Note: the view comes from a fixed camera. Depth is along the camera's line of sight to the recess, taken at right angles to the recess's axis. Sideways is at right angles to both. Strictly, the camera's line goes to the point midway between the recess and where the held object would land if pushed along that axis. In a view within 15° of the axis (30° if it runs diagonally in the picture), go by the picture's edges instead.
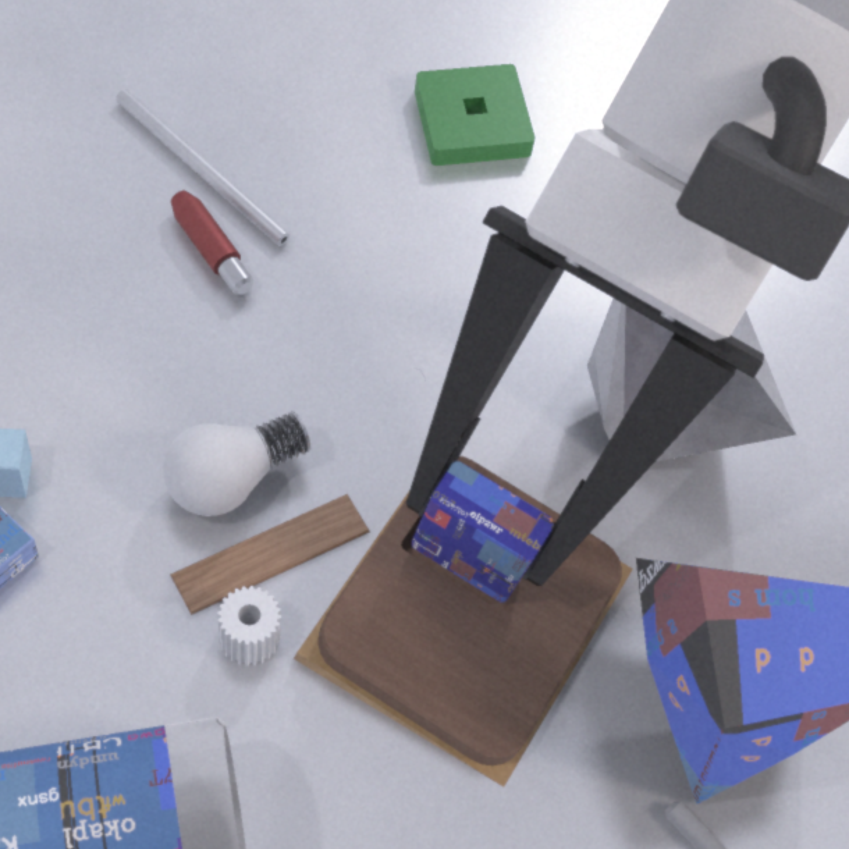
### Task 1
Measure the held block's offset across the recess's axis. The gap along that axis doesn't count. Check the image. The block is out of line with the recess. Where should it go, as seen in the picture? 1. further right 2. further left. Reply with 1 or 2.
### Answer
2
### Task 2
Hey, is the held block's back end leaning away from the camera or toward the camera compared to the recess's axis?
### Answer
toward
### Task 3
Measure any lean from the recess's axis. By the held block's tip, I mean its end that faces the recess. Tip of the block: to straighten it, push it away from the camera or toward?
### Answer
Toward
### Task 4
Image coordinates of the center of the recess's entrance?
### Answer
(459, 556)
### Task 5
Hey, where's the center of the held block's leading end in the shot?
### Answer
(468, 555)
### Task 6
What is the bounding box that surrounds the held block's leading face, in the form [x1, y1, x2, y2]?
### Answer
[409, 506, 528, 604]
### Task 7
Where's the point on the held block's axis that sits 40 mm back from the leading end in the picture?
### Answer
(490, 514)
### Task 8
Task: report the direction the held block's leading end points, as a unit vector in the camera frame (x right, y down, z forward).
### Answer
[-0.11, 0.42, 0.90]
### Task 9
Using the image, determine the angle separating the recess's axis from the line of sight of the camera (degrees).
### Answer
26°
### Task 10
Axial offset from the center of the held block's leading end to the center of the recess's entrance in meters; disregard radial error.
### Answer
0.0039 m
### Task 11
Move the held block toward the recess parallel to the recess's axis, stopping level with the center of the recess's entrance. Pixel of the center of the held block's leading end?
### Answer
(466, 559)
